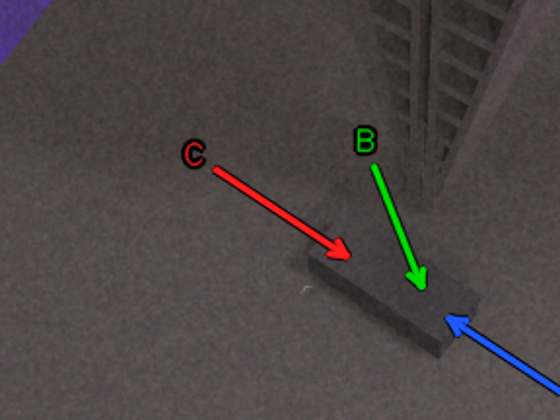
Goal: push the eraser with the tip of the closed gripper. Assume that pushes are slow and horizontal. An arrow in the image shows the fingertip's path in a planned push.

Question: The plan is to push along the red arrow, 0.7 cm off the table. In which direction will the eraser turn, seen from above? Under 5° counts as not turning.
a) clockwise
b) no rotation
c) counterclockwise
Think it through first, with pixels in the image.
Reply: The push goes from [216, 169] to [346, 256].
In the image, it goes mostly right.
The center of mass is at [392, 283].
The push's line passes through the center of mass.
Pushing right, through the center of mass, slides it with almost no turn.
Answer: b
